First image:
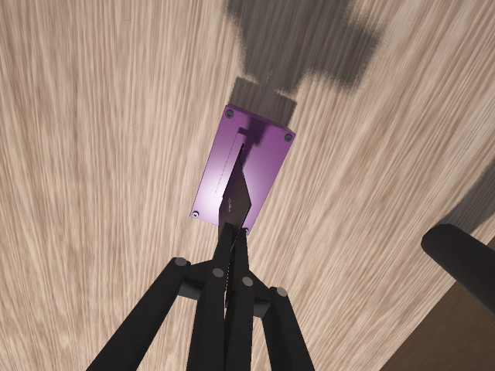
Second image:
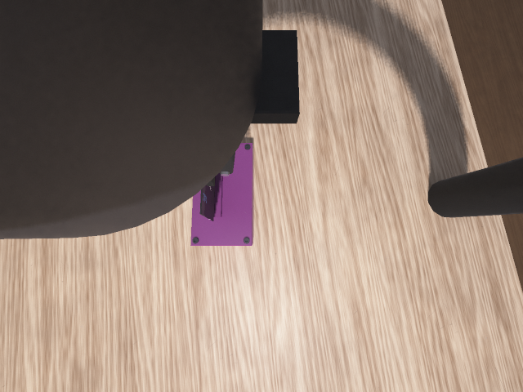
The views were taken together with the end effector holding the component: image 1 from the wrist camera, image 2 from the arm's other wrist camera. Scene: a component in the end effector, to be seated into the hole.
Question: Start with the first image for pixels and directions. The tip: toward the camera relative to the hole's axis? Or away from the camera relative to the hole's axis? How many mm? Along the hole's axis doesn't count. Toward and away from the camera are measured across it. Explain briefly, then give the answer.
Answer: The first image: tip at (228, 184), hole at (232, 172)
The second image: tip at (214, 195), hole at (214, 184)
Let g be the gap along the axis, d the offset away from the first image's camera, and s the offset to the right in the first image
s ≈ -1.0 mm
In the first image it looks 11.5 mm out along the axis: 0.34 g + 0.94 d + 0.01 s = 11.5
In the second image it looks -7.7 mm out along the axis: 0.28 g - 0.73 d - 0.63 s = -7.7
Solving: g = 1.1 mm, d = 11.8 mm
=> Away, 11.8 mm
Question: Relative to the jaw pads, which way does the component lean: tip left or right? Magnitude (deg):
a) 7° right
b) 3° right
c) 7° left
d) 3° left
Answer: c
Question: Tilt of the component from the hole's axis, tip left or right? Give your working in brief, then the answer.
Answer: Tip at (228, 184)
50 mm back along its center line: (230, 212)
If it were straight, that would be at (221, 211)
The difference has a component of 8.5 px right
At about 1.44 px/mm, that's 8.5 / 1.44 = 5.9 mm
Its rear end leans asin(5.9 / 50) = 7° that way, so its tip points left
=> Left
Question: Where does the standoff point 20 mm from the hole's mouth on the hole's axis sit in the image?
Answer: (230, 180)
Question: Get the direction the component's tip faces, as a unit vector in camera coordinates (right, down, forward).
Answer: [-0.11, -0.40, 0.91]
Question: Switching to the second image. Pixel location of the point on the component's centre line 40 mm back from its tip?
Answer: (209, 188)
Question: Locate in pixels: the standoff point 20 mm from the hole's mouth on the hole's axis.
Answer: (209, 180)
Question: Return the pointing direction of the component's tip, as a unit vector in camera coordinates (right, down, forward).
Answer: [-0.11, 0.17, 0.98]
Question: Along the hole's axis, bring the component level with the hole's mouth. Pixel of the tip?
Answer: (214, 195)
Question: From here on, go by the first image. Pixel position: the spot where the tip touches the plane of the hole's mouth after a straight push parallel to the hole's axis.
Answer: (228, 183)
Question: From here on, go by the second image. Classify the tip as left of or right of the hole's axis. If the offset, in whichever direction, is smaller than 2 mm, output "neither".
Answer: neither
